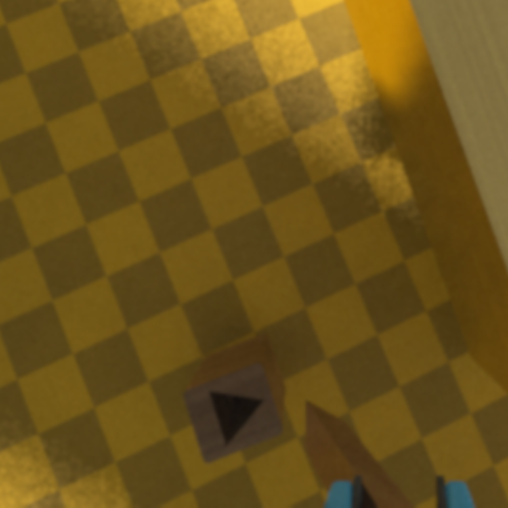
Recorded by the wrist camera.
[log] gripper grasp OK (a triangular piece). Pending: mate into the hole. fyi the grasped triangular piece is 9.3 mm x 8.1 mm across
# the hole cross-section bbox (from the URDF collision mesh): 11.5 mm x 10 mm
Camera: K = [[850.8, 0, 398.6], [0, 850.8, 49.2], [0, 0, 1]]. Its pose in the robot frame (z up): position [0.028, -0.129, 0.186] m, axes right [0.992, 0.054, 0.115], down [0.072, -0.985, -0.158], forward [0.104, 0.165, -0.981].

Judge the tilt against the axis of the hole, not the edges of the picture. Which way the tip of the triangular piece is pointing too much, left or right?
It points too much to the left.
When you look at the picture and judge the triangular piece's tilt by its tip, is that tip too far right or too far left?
The tip is too far left.
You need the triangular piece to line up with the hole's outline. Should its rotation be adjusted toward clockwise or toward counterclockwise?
It should be adjusted toward counterclockwise.
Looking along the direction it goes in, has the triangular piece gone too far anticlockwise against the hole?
No
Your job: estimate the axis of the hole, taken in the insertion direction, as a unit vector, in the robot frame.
[0.00, 0.00, -1.00]
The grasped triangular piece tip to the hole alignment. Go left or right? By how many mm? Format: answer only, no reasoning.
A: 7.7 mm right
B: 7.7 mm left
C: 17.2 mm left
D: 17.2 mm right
C
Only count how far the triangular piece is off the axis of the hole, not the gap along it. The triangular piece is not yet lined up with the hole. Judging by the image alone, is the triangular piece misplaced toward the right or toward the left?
Toward the right
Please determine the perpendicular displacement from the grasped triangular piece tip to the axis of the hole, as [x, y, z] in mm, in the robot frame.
[-17.2, 0.5, 0.0]
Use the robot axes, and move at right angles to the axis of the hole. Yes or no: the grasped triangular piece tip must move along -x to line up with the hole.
Yes
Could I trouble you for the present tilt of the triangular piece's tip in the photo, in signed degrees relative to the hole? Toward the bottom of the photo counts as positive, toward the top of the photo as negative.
+3°
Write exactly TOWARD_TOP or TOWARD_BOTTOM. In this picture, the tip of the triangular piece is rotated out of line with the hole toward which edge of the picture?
TOWARD_BOTTOM
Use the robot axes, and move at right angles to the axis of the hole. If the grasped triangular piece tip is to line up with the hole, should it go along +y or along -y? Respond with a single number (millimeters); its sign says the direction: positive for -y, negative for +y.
-0.5
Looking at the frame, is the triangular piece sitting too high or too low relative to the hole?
Too low
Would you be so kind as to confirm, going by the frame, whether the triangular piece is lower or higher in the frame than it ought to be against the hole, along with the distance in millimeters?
Lower, 1.5 mm
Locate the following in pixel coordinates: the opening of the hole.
(233, 412)
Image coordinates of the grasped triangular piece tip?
(318, 422)
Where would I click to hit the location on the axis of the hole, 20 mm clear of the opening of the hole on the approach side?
(224, 441)
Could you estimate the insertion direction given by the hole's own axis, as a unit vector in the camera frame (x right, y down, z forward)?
[-0.11, 0.16, 0.98]
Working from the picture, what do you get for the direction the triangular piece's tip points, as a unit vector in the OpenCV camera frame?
[-0.23, 0.20, 0.95]
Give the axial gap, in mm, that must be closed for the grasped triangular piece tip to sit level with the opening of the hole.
Can't tell exactly from nearly end-on: roughly 0 to 8 mm. A side view would help.
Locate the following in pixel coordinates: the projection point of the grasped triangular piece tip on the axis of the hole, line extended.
(231, 417)
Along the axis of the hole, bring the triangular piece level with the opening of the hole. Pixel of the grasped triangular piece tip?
(317, 417)
